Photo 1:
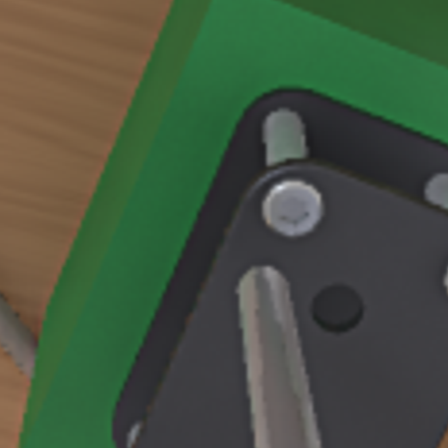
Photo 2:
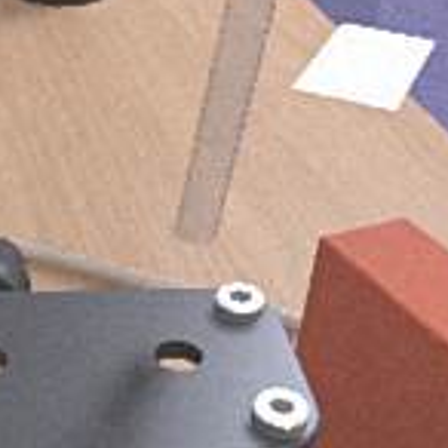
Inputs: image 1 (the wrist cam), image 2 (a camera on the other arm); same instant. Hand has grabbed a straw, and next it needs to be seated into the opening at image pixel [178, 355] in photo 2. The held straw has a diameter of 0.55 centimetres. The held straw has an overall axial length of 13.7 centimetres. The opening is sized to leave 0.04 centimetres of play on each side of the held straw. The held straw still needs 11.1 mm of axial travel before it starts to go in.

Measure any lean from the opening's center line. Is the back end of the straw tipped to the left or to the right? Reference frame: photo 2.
right
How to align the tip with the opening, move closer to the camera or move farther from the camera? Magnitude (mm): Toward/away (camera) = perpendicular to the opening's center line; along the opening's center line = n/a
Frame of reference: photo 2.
closer, 11.3 mm
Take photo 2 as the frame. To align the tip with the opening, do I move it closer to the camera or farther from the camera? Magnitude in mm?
closer, 11.3 mm
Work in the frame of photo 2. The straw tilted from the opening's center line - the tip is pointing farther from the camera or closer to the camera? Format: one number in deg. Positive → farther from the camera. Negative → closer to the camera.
-3
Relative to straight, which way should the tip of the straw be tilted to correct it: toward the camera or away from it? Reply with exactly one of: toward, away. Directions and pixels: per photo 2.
away
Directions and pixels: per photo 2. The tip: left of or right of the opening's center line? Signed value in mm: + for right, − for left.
0.1
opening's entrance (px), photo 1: [337, 308]
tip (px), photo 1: [263, 290]
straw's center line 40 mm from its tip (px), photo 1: [281, 406]
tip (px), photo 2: [194, 233]
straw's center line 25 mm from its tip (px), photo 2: [241, 41]
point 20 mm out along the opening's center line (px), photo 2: [196, 216]
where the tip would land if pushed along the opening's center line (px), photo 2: [185, 305]
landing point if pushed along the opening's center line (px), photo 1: [260, 255]
